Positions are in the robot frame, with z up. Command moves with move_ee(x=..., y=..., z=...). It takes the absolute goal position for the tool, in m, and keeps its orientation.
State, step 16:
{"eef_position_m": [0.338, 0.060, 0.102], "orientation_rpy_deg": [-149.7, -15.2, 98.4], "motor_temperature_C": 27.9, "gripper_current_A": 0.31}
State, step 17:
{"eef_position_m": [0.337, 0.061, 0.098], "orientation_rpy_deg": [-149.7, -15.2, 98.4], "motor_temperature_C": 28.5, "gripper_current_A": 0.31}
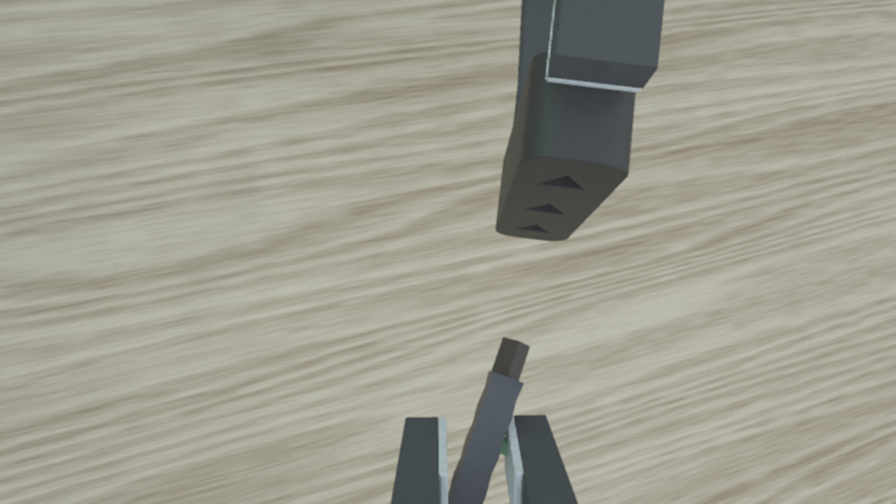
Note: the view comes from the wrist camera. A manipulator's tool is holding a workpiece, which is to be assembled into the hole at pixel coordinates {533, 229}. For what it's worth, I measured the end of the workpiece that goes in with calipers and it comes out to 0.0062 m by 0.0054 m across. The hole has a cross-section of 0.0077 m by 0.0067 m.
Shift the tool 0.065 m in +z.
move_ee(x=0.337, y=0.061, z=0.163)
